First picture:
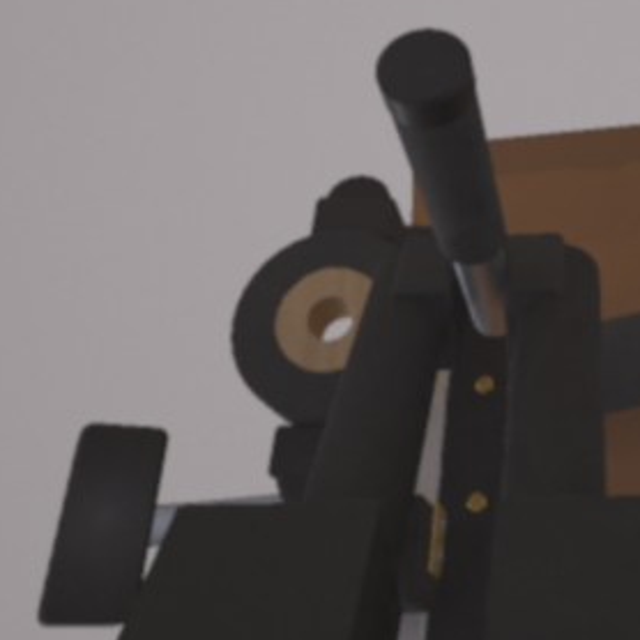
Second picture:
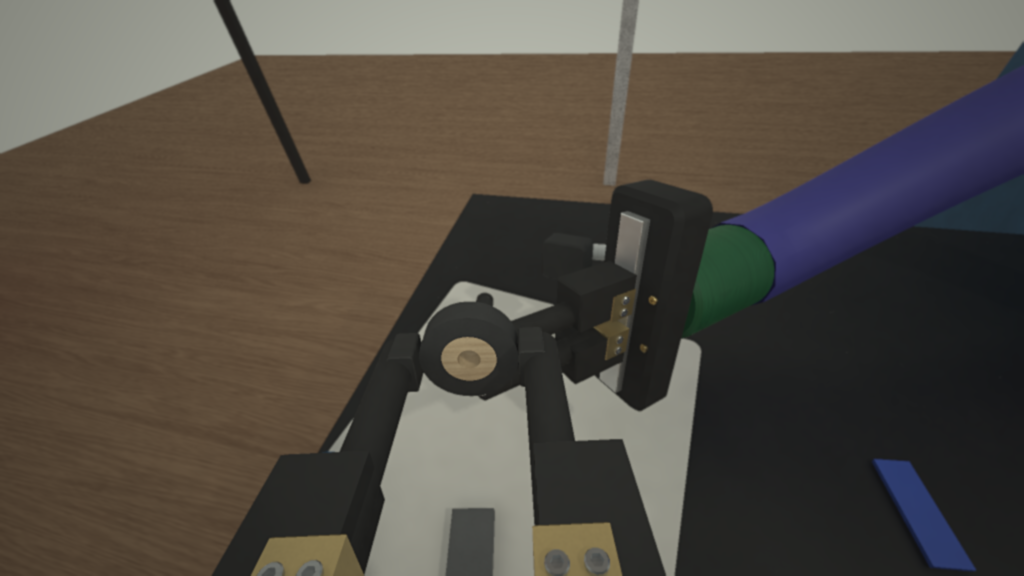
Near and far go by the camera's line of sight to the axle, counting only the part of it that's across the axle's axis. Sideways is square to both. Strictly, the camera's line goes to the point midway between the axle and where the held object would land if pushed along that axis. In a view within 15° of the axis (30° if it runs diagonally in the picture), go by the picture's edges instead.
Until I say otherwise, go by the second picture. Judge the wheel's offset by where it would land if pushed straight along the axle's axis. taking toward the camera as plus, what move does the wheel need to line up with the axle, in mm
-32.5 mm
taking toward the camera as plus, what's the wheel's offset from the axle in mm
+32.5 mm
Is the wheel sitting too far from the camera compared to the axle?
No
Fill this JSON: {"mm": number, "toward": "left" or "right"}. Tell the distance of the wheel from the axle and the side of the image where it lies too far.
{"mm": 5.6, "toward": "left"}
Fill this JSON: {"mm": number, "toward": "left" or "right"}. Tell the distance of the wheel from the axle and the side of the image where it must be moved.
{"mm": 5.6, "toward": "right"}
